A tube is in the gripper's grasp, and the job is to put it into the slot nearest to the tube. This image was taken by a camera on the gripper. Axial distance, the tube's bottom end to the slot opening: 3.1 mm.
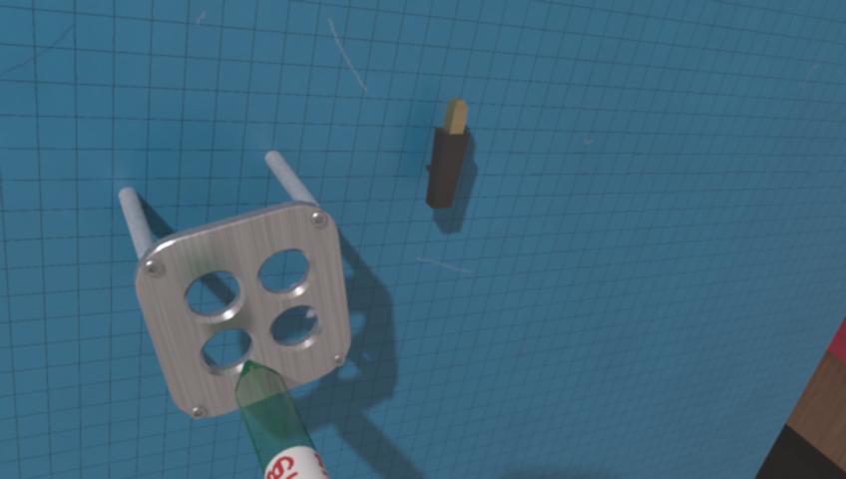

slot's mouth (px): x=229, y=352
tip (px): x=249, y=364
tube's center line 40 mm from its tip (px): x=287, y=457
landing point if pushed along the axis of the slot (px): x=246, y=357

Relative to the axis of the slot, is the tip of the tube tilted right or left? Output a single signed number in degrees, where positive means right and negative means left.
1

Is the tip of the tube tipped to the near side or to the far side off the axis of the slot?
far side

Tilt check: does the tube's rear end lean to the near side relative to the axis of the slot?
yes

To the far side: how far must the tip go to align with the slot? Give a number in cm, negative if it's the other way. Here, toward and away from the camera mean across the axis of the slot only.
-0.4

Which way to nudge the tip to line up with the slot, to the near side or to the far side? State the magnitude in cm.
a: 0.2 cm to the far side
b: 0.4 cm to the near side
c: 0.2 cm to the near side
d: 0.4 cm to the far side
b
